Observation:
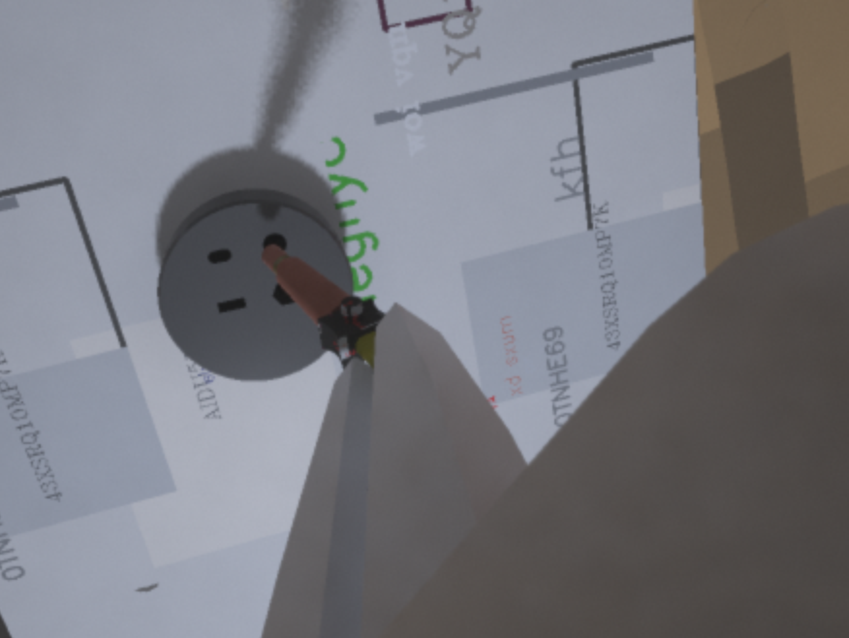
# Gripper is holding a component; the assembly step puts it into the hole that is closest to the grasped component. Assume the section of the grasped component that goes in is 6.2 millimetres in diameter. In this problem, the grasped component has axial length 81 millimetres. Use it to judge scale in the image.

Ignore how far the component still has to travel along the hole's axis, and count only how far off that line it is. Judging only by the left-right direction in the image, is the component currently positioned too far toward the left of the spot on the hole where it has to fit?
Yes
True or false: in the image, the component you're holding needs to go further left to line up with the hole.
False
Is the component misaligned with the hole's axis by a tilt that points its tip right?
no
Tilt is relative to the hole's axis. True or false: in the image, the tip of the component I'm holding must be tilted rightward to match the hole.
True
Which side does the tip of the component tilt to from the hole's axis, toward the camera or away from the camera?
toward
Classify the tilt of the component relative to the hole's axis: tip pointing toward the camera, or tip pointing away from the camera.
toward
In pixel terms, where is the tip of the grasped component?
(271, 254)
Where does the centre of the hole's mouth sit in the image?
(274, 244)
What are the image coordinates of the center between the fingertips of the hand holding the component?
(386, 354)
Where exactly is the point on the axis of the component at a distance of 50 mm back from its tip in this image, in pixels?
(355, 330)
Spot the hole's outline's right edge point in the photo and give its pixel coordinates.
(286, 242)
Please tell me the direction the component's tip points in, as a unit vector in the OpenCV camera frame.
[-0.50, -0.35, 0.80]
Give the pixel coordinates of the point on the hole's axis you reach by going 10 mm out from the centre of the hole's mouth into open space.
(276, 254)
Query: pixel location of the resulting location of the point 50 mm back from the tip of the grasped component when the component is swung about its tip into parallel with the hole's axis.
(281, 324)
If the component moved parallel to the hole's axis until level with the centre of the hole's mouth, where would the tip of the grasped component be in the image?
(269, 243)
